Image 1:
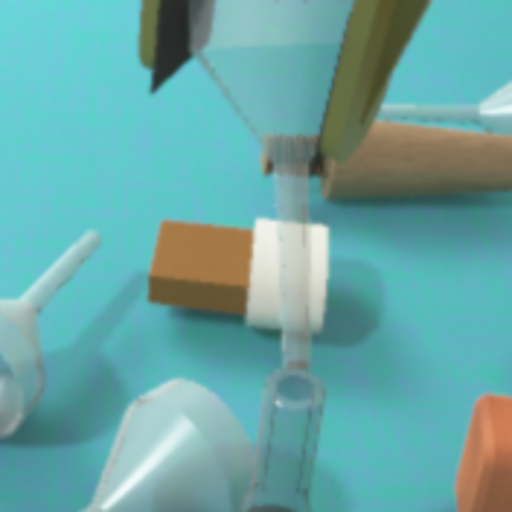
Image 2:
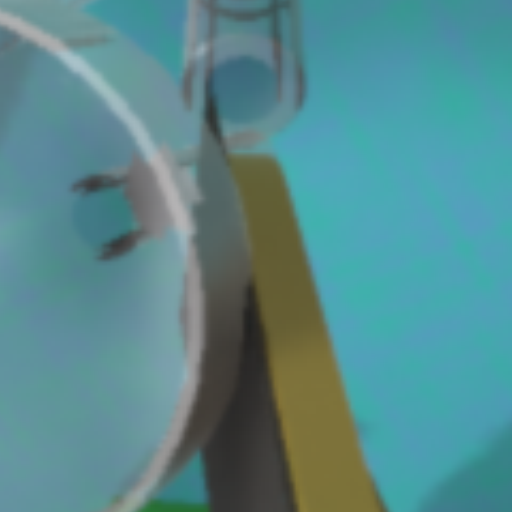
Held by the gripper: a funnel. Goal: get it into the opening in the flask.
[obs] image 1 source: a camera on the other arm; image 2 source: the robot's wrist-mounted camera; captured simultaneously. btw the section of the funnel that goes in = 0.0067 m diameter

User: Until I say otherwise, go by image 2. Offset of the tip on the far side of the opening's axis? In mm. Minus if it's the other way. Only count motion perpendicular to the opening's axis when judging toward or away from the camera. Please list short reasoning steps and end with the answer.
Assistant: Image 2: tip at (249, 157), opening at (243, 90)
Image 1: tip at (297, 366), opening at (295, 387)
Let g be the gap along the axis, d the offset away from image 2's camera, and s the offset to the right in image 2
s ≈ 0.7 mm
In image 2 it looks 6.6 mm out along the axis: 0.46 g + 0.89 d = 6.6
In image 1 it looks 4.1 mm out along the axis: 0.76 g - 0.62 d - 0.18 s = 4.1
Solving: g = 8.2 mm, d = 3.2 mm
So: +3.2

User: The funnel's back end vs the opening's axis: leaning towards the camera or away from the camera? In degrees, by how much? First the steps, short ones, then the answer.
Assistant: Tip at (249, 157)
50 mm back along its center line: (53, 237)
If it were straight, that would be at (247, 489)
The difference has a component of 200.1 px towards the camera
At about 11.14 px/mm, that's 200.1 / 11.14 = 18.0 mm
Its back end leans asin(18.0 / 50) = 21° that way, so its tip points away from the camera
So: 21° towards
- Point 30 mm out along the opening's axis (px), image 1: (312, 267)
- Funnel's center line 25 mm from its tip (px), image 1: (293, 240)
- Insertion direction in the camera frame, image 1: [-0.07, 0.85, 0.52]
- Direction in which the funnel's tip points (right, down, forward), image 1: [0.04, 1.00, 0.09]
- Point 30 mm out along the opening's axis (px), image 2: (240, 247)
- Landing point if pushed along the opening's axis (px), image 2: (250, 118)
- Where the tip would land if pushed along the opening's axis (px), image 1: (292, 398)

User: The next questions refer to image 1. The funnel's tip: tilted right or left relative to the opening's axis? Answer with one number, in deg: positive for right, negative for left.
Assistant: +10

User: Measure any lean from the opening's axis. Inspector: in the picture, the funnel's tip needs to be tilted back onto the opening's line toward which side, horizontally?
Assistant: Left
